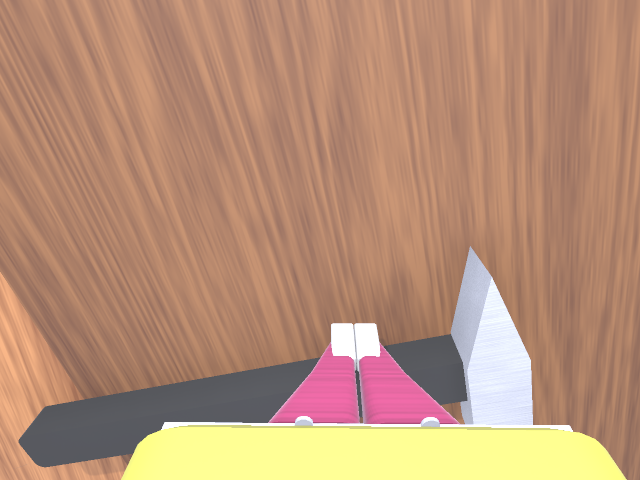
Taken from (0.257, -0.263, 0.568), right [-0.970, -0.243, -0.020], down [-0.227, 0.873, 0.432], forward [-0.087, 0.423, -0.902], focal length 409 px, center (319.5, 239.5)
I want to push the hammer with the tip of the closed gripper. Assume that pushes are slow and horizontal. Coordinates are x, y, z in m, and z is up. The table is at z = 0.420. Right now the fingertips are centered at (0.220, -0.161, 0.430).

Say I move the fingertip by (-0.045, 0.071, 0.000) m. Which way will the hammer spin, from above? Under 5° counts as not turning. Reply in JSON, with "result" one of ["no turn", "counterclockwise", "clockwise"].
{"result": "counterclockwise"}

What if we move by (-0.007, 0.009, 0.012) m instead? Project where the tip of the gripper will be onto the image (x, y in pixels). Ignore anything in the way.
(366, 369)

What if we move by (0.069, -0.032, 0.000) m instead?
(197, 224)

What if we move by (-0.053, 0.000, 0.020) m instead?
(489, 391)
